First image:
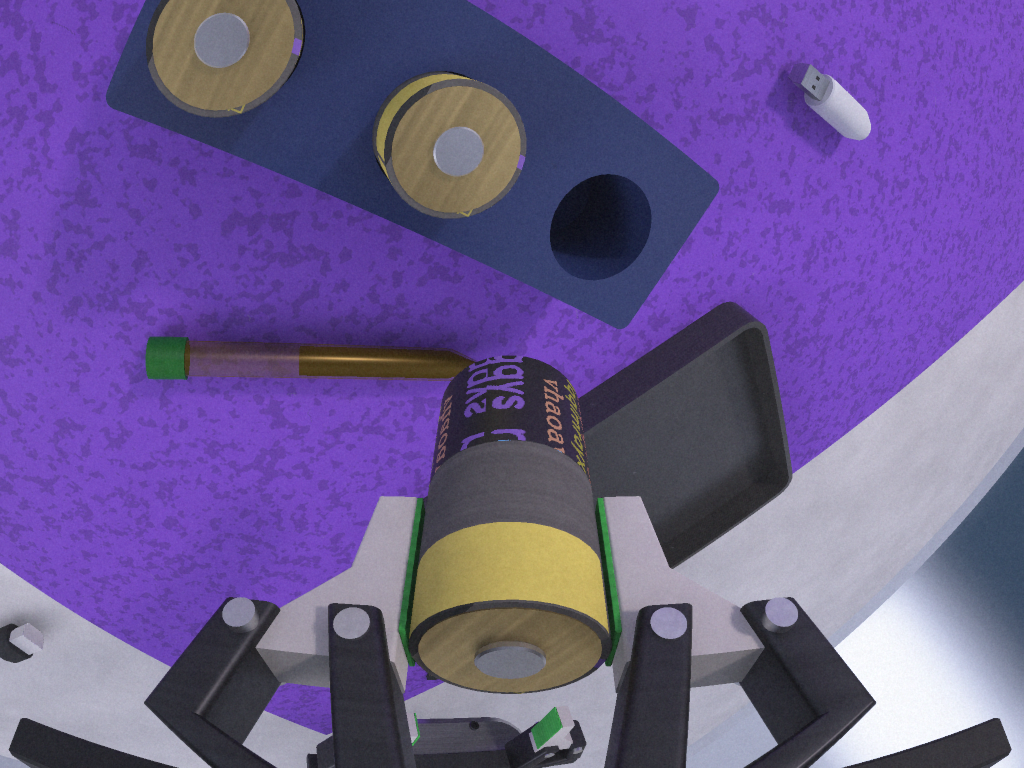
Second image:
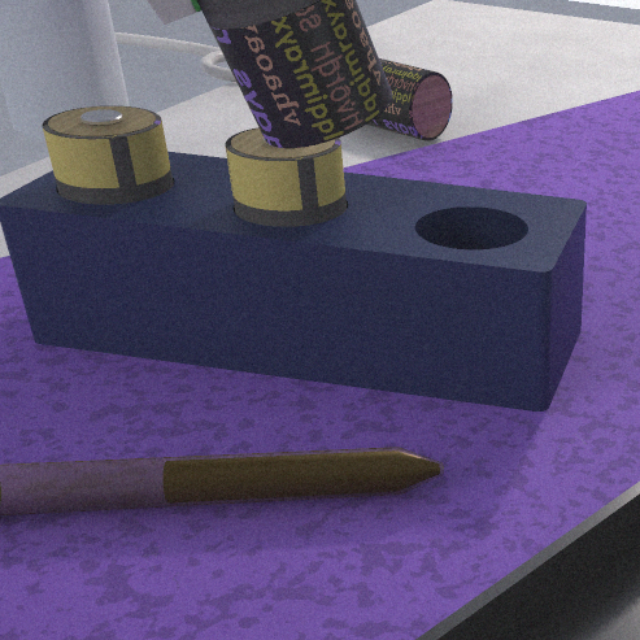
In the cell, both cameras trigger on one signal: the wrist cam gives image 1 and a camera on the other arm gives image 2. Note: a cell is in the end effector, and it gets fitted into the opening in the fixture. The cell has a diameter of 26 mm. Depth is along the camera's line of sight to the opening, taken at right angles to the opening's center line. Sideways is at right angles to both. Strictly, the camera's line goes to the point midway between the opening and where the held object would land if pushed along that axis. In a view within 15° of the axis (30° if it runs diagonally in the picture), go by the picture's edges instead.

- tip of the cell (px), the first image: (510, 412)
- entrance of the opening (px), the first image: (602, 228)
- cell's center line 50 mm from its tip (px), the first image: (510, 656)
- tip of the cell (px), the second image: (329, 116)
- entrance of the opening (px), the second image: (472, 227)
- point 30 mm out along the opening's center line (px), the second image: (469, 99)
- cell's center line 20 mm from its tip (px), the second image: (283, 12)
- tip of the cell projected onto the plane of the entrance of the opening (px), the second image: (344, 279)
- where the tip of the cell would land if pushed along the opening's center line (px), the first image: (463, 326)
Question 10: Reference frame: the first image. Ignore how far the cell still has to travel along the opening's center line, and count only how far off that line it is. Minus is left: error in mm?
-39.7 mm
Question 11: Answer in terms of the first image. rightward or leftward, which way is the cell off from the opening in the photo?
leftward
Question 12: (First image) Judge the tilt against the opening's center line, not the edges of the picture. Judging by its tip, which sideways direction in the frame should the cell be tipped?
Left
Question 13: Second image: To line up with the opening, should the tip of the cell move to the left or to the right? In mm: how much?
right, 28.6 mm
